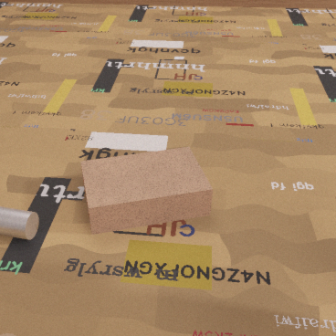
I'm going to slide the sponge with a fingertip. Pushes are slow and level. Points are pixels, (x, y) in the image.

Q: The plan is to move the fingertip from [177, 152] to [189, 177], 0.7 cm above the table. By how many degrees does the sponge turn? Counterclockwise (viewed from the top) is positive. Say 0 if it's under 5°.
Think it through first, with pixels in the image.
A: In the image, it goes mostly down.
The center of mass is at [143, 187]. Projected to the push's height, it's at [144, 193].
The push's line passes right of the center of mass.
Pushing down, right of the center of mass, turns it clockwise.
Answer: -24
